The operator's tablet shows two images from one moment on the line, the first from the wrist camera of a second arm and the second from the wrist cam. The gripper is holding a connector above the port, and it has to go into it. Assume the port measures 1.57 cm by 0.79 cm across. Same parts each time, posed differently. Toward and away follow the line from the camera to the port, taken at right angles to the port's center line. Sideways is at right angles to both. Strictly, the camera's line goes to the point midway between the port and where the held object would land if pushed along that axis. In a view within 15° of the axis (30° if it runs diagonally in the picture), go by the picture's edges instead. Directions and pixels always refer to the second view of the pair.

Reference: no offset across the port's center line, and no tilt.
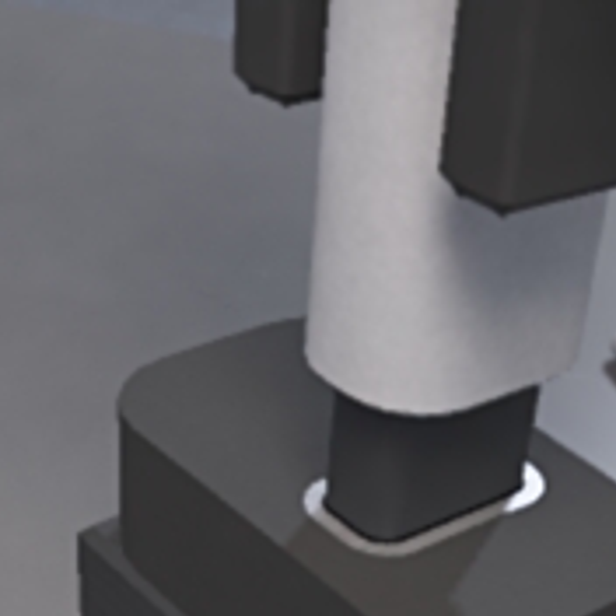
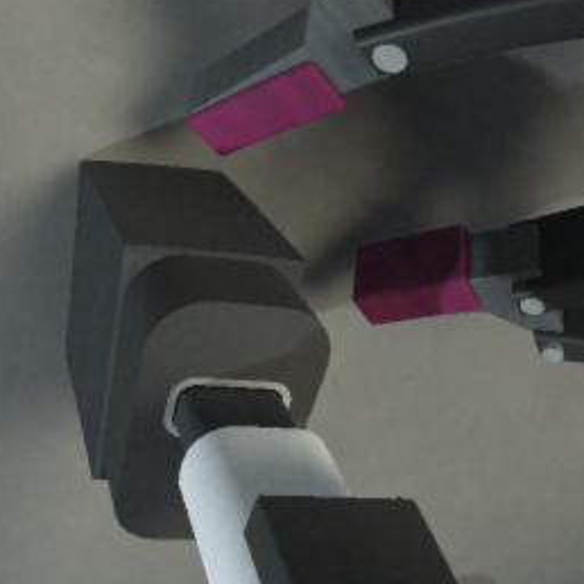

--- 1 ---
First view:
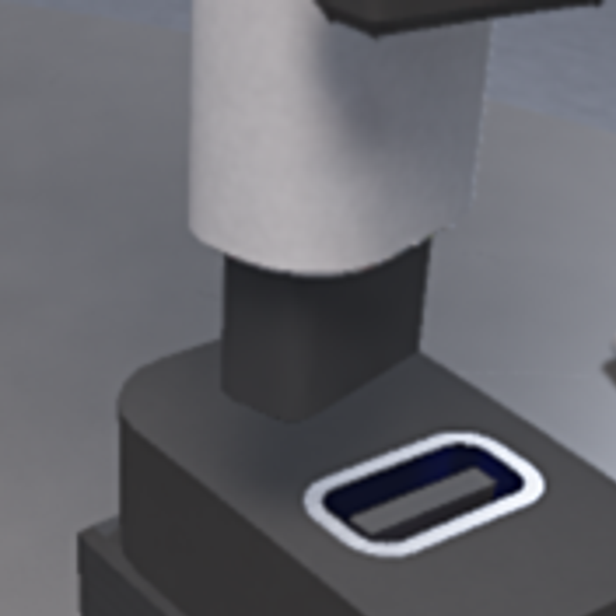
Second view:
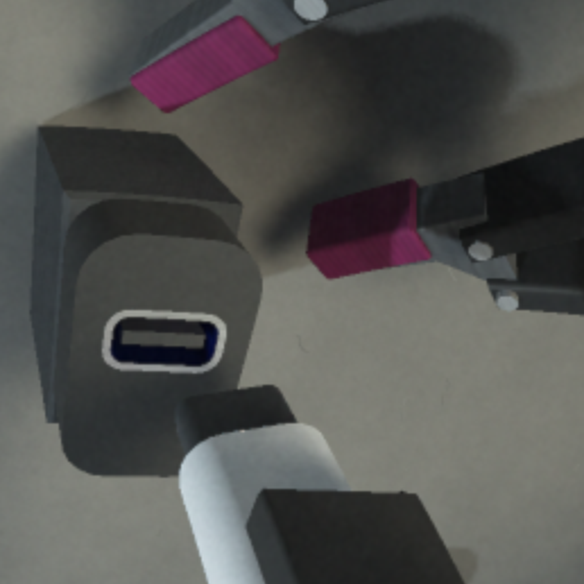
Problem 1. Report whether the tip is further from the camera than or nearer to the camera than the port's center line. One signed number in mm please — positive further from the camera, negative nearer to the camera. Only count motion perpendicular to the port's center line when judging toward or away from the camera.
7.1
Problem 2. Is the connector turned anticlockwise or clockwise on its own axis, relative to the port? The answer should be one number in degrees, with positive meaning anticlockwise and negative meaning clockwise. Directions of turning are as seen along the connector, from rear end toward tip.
13.9
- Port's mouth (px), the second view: (165, 342)

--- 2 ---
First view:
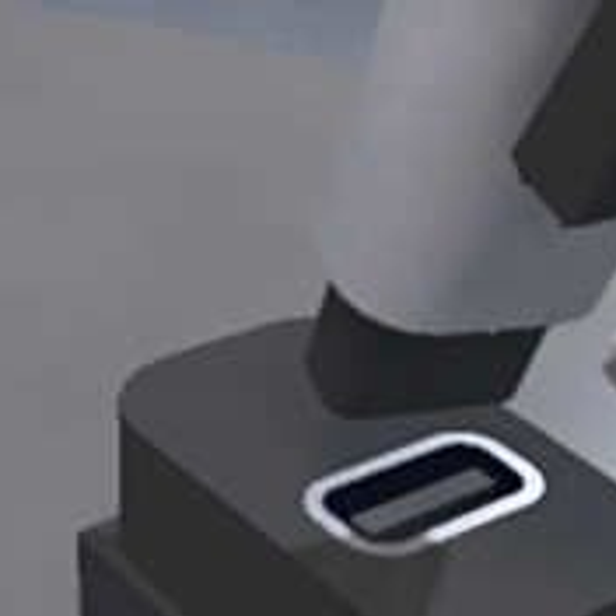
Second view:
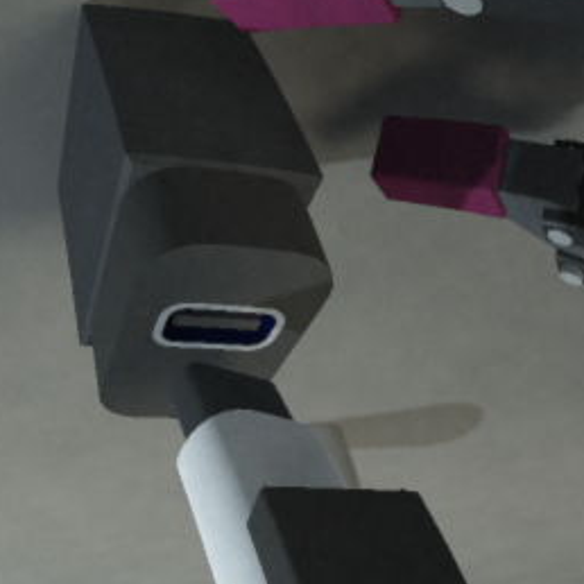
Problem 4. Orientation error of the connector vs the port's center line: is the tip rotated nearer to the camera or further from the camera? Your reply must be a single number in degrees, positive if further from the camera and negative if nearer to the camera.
16.0
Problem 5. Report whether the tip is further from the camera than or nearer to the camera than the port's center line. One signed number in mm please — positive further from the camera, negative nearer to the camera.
2.7
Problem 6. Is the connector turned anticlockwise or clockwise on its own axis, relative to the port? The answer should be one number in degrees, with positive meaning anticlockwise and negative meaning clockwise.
-15.6
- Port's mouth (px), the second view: (219, 327)

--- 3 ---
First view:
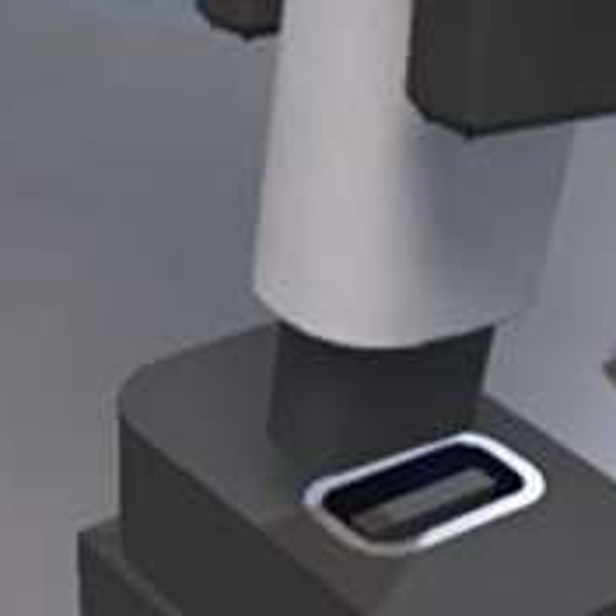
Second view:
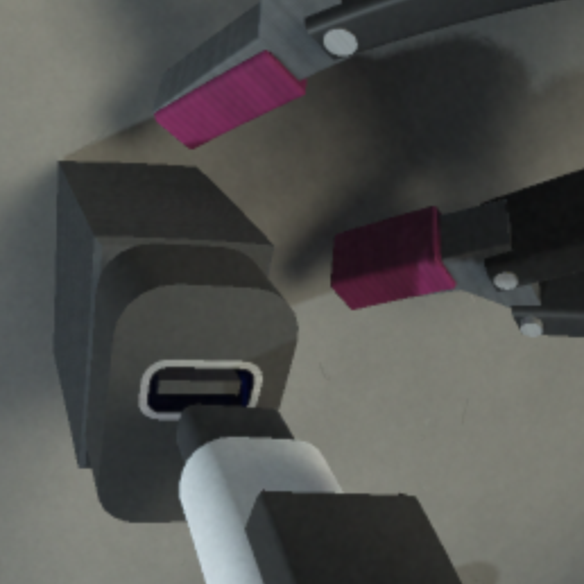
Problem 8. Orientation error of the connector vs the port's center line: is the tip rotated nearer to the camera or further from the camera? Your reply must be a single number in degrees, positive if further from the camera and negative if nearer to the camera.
3.6
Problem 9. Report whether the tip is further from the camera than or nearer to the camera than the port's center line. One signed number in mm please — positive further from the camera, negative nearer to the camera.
4.2
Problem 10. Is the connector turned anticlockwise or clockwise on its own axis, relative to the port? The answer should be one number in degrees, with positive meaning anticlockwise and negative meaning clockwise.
-1.4
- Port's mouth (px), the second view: (201, 390)

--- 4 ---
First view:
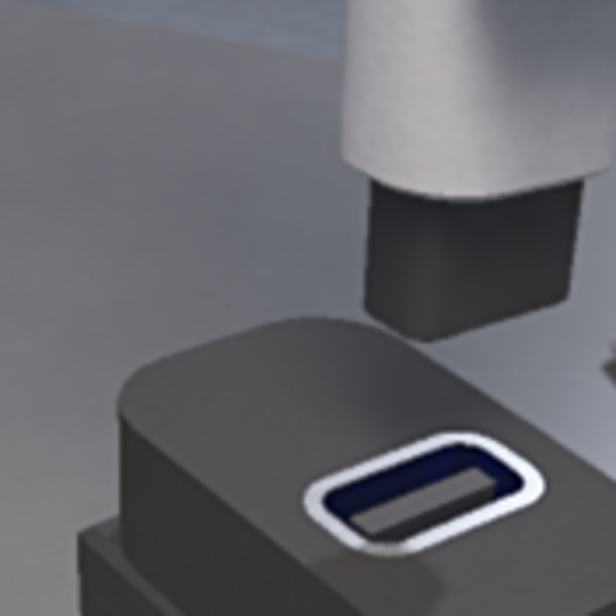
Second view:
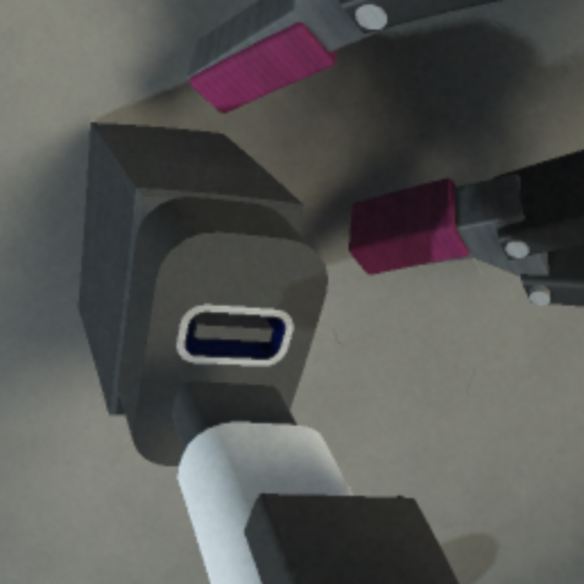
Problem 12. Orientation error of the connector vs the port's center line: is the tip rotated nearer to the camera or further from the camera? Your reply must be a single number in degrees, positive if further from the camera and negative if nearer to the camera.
-1.8
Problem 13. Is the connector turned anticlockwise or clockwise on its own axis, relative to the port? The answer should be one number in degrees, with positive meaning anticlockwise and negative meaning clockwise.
-2.1
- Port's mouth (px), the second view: (235, 336)

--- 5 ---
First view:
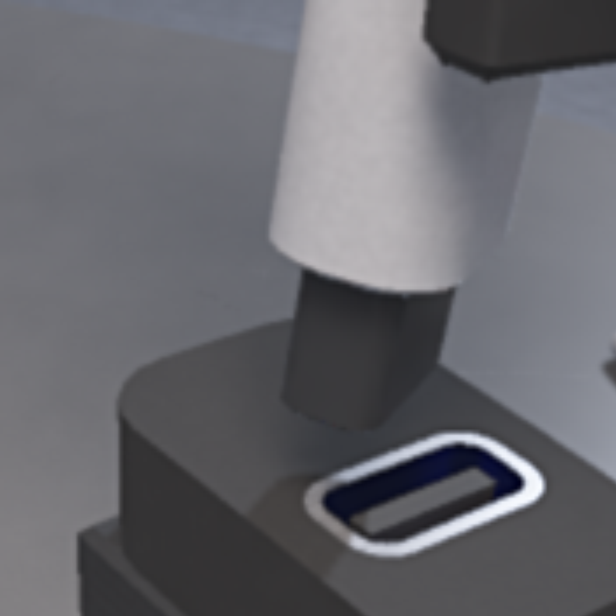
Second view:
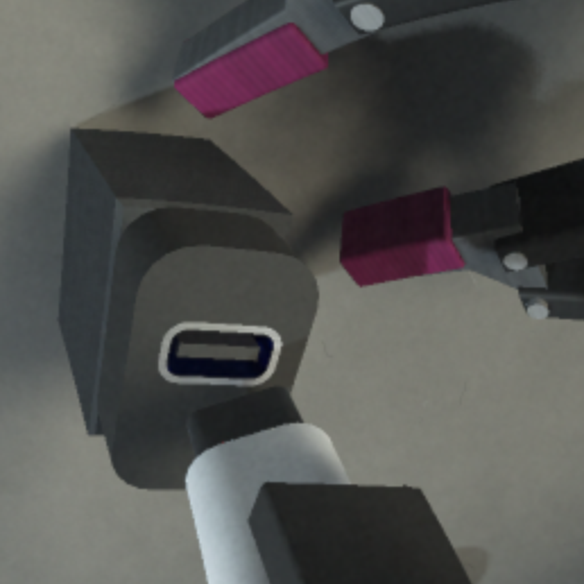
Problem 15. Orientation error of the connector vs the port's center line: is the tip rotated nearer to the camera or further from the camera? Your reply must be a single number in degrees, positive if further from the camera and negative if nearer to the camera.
4.4
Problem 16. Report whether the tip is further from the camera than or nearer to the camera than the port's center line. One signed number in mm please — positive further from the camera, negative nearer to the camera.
5.8
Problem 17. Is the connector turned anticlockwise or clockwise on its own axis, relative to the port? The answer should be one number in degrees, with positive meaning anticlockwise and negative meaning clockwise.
27.0
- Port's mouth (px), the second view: (220, 355)
